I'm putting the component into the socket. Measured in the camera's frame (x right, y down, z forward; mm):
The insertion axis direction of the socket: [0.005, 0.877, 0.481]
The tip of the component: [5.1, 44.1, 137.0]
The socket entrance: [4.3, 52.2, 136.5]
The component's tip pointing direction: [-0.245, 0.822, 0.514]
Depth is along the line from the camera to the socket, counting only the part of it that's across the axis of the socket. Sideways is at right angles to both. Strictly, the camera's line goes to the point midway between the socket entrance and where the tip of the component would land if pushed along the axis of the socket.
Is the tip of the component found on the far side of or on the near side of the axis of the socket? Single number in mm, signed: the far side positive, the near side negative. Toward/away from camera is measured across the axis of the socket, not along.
4

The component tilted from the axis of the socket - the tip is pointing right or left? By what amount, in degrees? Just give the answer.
Left, 15°

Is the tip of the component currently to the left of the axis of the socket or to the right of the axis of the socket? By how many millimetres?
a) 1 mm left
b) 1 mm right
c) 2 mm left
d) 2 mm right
b

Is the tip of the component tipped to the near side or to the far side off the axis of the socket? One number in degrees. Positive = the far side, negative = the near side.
3
